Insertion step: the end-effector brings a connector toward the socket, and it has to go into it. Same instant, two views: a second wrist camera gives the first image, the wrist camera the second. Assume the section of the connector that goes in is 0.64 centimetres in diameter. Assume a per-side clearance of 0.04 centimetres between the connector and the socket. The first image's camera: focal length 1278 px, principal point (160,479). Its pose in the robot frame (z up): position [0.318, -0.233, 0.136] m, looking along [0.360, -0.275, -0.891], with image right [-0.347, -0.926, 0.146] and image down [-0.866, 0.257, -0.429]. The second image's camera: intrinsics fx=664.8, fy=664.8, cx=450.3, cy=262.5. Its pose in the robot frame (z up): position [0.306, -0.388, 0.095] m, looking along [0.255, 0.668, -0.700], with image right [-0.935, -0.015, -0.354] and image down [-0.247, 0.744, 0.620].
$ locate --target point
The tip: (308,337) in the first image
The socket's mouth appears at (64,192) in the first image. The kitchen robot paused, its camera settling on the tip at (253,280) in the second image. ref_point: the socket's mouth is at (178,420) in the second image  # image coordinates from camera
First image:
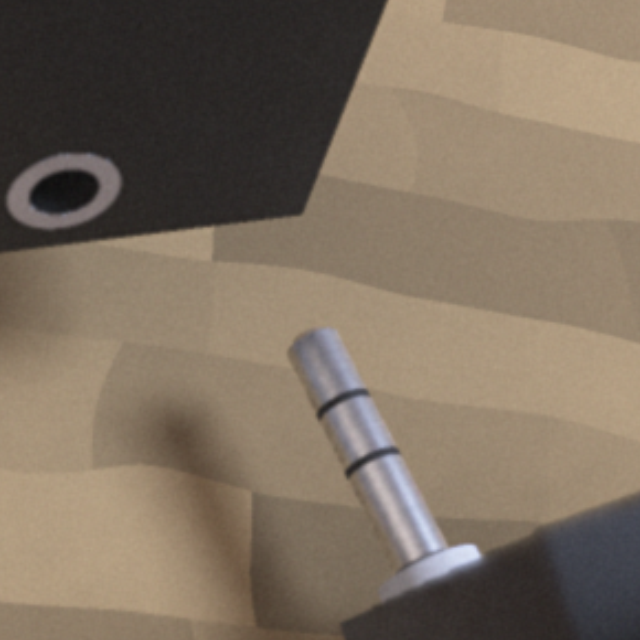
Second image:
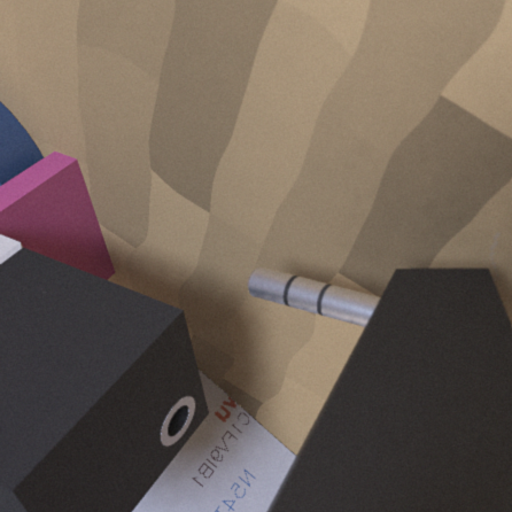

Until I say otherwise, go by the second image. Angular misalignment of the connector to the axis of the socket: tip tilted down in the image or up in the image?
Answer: Down
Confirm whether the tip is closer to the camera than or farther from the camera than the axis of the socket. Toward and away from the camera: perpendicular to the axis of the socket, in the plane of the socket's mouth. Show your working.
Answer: The second image: tip at (253,280), socket at (178,420)
The first image: tip at (308,337), socket at (64,192)
Let g be the gap along the axis, d the offset away from the second image's camera, and s the offset downward in the second image
s ≈ -32.3 mm
In the second image it looks -0.2 mm out along the axis: 0.9 g + 0.44 d + 0.05 s = -0.2
In the first image it looks 22.4 mm across the axis (right is positive): -0.96 d - 0.29 s = 22.4
Solving: g = 8.2 mm, d = -13.6 mm
Answer: Closer
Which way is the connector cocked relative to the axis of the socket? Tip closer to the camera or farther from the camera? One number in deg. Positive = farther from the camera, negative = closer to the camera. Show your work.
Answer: Tip at (253,280)
20 mm back along its center line: (340,303)
If it were straight, that would be at (341,313)
The difference has a component of 3.8 px closer to the camera
At about 1.69 px/mm, that's 3.8 / 1.69 = 2.2 mm
Its back end leans asin(2.2 / 20) = 6° that way, so its tip points farther from the camera
Answer: 6
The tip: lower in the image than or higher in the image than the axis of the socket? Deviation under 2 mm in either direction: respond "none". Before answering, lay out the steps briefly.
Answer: Tip at (253,280), socket at (178,420)
Gap along the axis ≈ 8.3 mm
Pushed straight in, it lands at (218,267)
Its miss has a component of 157.8 px up in the image
Scale that way ≈ 4.88 px/mm
Offset = 157.8 / 4.88 = 32.3 mm
Answer: Higher
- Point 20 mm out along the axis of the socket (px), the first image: (112,369)
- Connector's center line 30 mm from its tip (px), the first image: (426,570)
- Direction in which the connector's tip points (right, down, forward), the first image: [-0.37, -0.86, 0.35]
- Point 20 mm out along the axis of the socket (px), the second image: (259,455)
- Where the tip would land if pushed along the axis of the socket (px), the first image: (287,277)
